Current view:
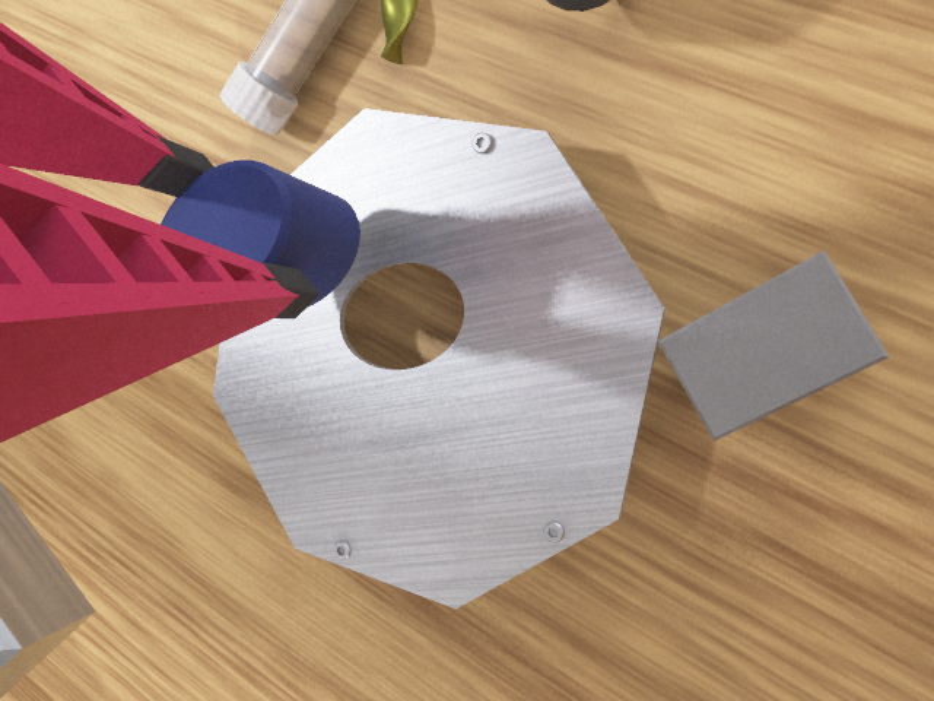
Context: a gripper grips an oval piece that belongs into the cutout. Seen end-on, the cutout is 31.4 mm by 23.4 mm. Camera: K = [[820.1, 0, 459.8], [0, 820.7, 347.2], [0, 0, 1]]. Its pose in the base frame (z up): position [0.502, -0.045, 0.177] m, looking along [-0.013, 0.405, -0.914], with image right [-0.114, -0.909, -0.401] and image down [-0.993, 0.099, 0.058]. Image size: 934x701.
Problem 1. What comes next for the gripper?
Tilt the oval piece's back end 2.7 degrees toward the bottom of the picture and 10.8 degrees to the far side, pivoting on its leading end. Twist it 30.6 degrees clockwise, as seen from its back end. Move the oval piece 13.2 mm toward the bottom of the picture and 16.7 mm to the near side. Then slide it straight in.
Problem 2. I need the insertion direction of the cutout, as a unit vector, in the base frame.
[0.00, 0.00, -1.00]
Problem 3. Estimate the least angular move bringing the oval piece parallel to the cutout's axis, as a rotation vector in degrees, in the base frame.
[-11, -1, 0]
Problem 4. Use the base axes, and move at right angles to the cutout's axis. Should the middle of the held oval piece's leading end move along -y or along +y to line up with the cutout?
-y
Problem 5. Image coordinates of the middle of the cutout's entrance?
(399, 316)
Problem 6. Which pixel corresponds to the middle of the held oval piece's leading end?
(303, 253)
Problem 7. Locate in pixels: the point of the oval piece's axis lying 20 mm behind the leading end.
(260, 243)
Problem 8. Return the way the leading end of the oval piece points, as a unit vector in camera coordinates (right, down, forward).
[0.22, -0.02, 0.97]
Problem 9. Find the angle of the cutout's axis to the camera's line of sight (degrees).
27.9
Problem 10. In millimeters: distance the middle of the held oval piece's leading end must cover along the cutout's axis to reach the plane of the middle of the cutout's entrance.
12.6 mm
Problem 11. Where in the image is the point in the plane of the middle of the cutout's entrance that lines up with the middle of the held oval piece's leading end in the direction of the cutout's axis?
(335, 256)
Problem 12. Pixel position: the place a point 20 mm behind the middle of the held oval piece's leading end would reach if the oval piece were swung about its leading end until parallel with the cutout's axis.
(243, 248)
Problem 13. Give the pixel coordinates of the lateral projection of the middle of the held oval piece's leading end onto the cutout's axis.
(371, 318)
